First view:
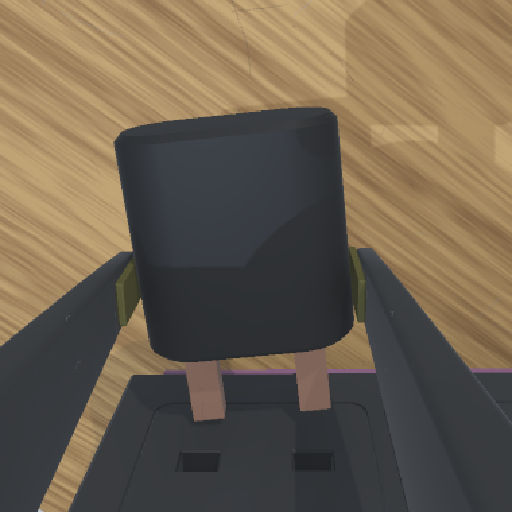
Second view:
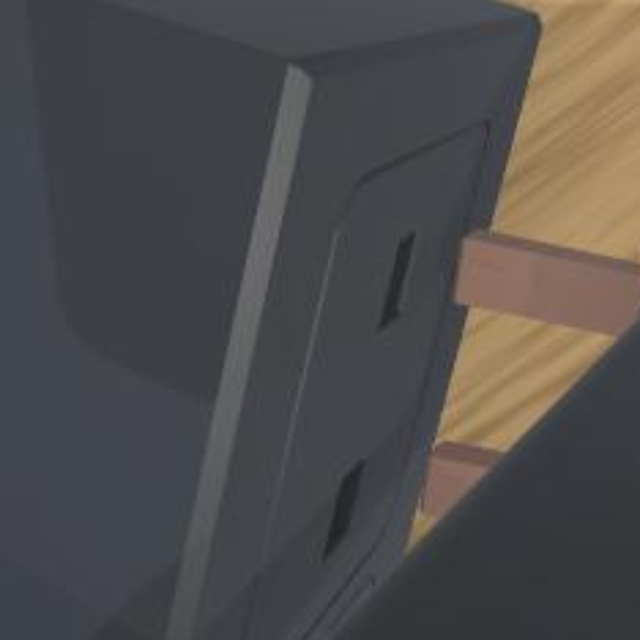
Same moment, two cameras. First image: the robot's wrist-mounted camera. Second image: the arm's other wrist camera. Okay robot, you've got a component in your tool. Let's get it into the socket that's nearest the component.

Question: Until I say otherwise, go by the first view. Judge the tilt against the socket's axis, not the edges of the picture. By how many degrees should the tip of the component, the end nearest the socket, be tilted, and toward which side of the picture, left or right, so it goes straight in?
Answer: 5° to the left
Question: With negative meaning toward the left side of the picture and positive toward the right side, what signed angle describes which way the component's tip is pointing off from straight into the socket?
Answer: +5°
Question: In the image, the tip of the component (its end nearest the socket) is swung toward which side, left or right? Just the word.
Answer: right
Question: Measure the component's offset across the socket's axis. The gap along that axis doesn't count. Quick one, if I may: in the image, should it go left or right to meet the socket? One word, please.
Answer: left
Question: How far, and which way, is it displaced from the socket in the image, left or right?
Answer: 2 mm right
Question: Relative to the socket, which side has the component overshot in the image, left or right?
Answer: Right
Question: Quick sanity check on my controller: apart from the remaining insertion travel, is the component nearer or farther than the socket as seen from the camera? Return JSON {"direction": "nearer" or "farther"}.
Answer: {"direction": "farther"}
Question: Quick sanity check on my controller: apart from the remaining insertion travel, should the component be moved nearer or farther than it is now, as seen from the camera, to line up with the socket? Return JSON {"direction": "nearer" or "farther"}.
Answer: {"direction": "nearer"}
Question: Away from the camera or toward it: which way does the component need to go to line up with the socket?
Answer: toward
